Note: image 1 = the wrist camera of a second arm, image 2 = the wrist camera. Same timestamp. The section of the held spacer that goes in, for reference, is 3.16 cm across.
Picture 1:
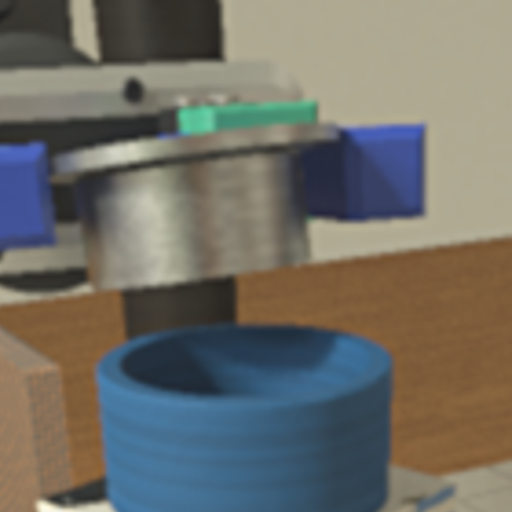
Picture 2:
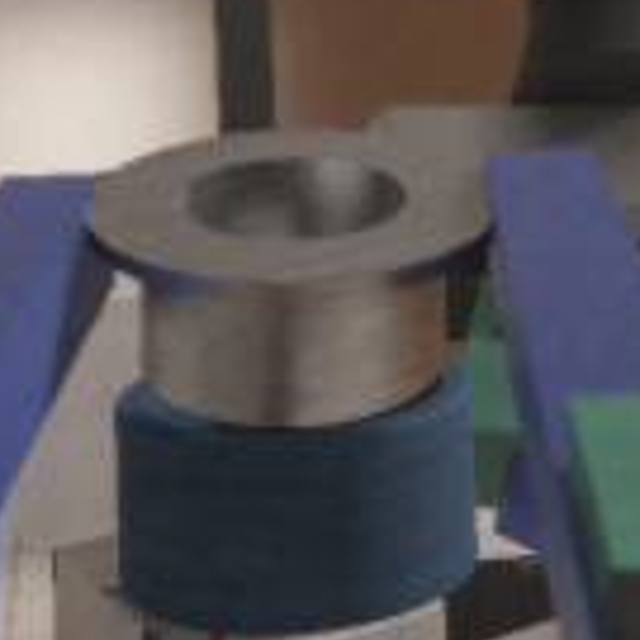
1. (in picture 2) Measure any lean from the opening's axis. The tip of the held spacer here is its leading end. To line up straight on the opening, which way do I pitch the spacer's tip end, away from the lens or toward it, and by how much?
Toward the lens, 11°

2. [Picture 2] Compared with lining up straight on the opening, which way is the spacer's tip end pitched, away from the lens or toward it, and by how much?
Away from the lens, 11°

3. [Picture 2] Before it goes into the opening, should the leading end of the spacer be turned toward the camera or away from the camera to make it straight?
toward

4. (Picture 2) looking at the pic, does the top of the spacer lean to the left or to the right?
right

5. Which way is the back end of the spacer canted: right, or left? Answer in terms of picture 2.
It's canted right.

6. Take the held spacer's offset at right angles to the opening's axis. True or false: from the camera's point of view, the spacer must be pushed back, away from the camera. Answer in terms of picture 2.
True

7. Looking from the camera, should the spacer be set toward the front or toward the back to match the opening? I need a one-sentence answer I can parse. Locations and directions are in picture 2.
It should be set toward the back.

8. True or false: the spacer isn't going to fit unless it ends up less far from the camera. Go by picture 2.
False
